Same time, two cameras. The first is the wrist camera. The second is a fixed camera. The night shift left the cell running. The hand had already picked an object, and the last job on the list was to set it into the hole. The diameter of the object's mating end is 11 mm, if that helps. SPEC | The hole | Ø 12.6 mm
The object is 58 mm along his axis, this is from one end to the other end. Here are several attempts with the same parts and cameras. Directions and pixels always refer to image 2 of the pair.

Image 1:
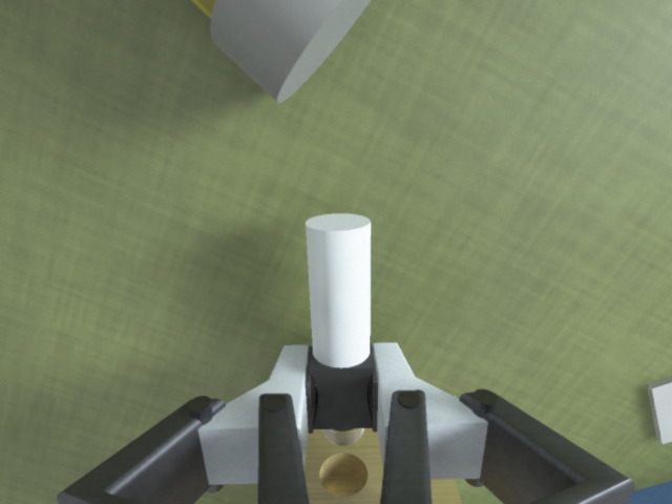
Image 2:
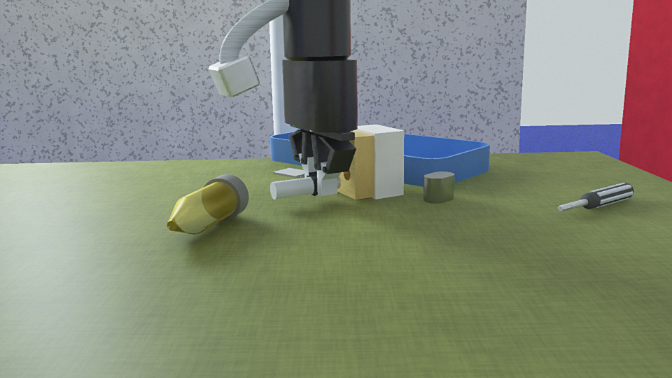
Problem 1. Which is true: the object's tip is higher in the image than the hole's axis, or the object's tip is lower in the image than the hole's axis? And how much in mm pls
6.2 mm lower

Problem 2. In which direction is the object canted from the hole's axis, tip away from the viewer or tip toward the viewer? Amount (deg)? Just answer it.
0.0°

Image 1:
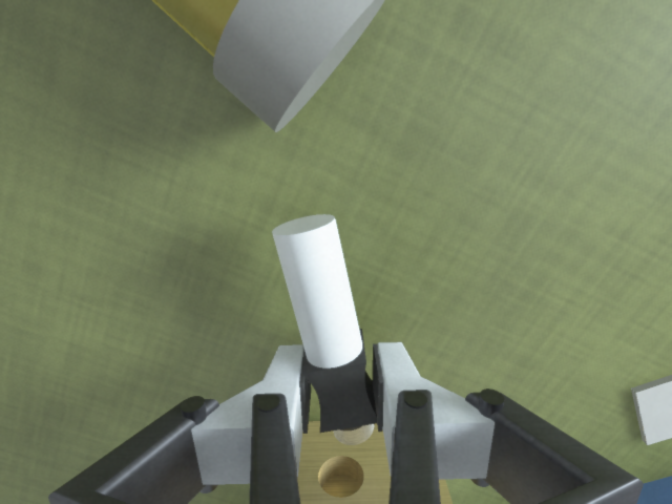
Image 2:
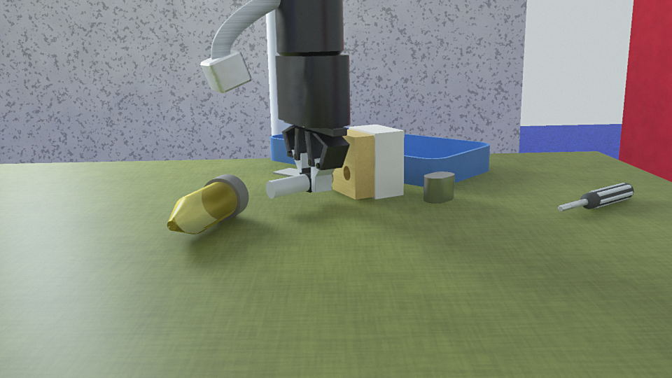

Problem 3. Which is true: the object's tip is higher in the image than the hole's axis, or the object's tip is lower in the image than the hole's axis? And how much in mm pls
1.5 mm lower

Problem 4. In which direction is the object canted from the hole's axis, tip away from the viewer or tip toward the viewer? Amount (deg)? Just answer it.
9.4° away

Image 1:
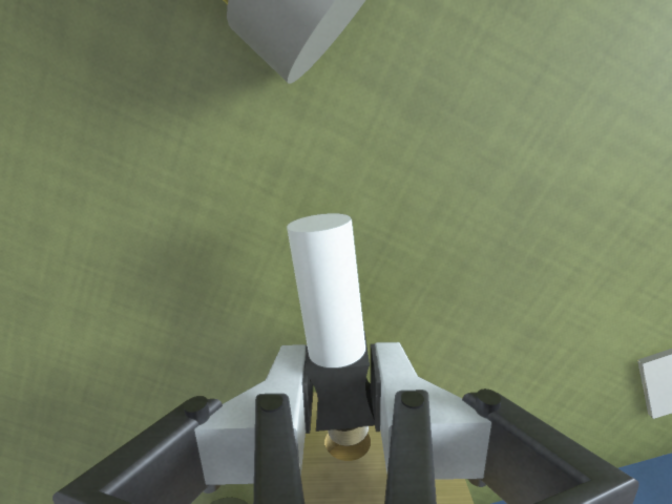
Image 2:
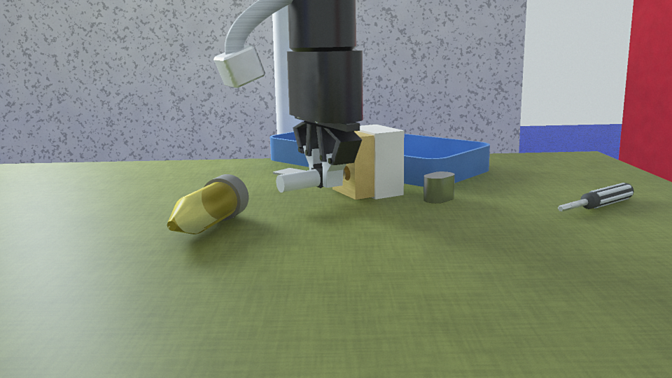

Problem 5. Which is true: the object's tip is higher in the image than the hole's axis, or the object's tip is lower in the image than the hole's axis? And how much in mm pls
0.3 mm higher

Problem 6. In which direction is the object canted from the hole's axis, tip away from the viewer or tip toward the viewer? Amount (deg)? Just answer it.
5.1° away

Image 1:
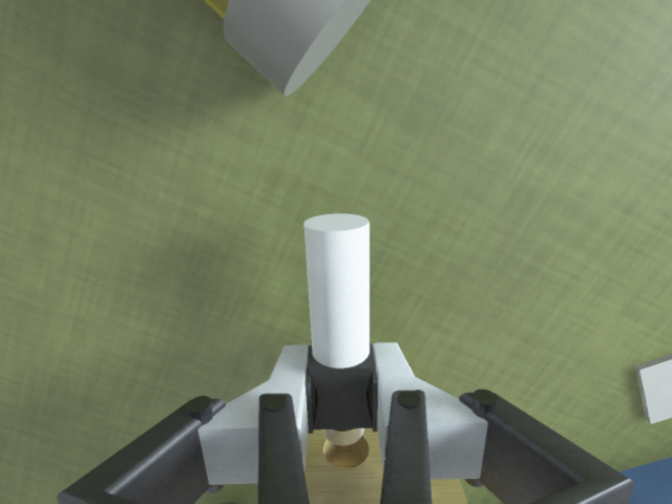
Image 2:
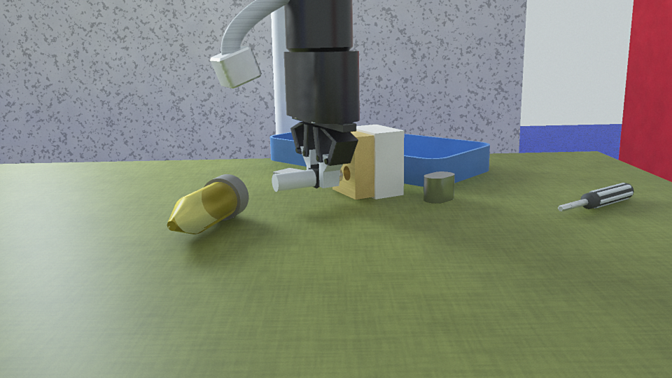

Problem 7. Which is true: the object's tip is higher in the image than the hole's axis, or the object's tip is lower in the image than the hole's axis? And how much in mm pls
0.2 mm lower

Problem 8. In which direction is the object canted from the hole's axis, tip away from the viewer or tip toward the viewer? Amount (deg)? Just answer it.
0.2° away

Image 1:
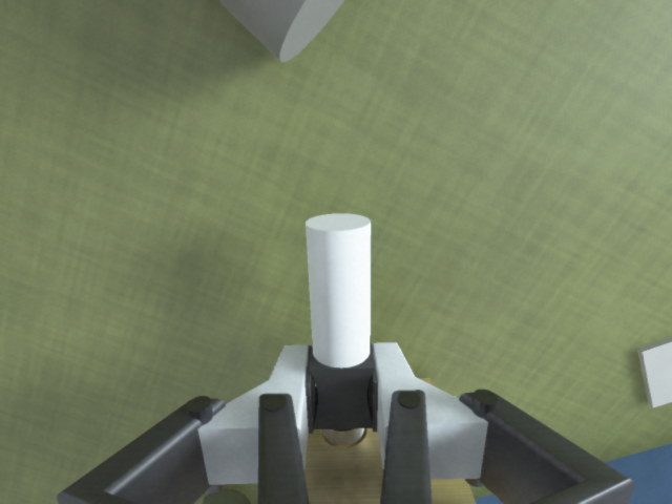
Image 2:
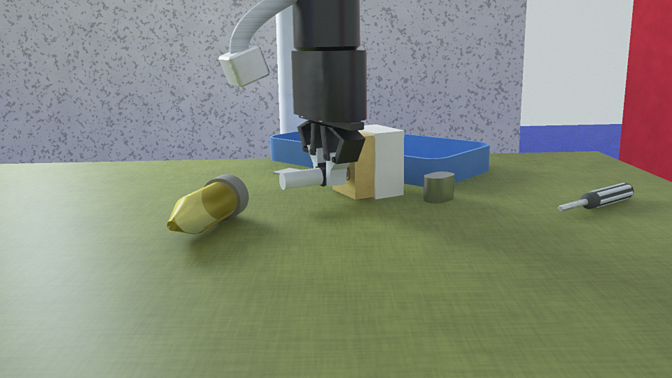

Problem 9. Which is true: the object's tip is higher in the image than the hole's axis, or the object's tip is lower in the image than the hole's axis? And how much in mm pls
0.4 mm higher

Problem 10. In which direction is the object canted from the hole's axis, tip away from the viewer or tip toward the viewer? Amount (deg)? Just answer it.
0.1° toward

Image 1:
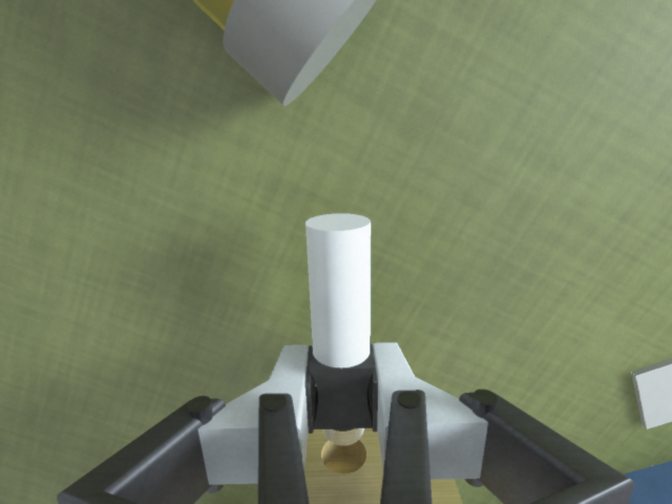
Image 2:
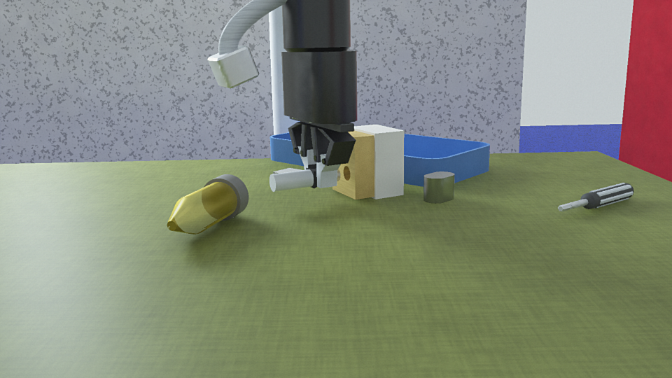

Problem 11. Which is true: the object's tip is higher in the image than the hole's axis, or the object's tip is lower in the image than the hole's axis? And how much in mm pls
0.0 mm

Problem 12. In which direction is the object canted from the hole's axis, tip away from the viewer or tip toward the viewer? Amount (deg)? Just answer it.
0.0°
